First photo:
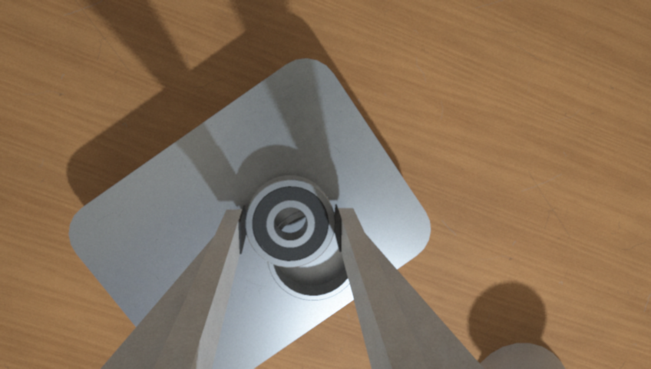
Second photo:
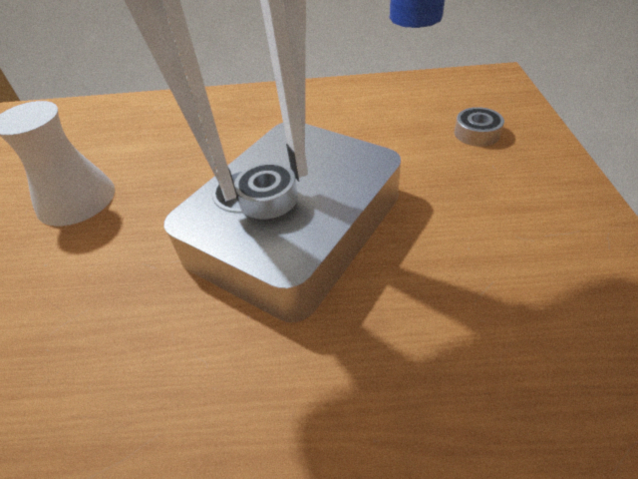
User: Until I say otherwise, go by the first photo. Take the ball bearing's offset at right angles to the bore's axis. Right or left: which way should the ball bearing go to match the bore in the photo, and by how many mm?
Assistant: Right, 8.6 mm
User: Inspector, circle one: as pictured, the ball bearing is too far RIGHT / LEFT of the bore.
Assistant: Left
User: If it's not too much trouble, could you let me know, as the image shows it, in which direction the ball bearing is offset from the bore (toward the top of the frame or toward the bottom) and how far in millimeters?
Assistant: Toward the top of the frame, 14.7 mm
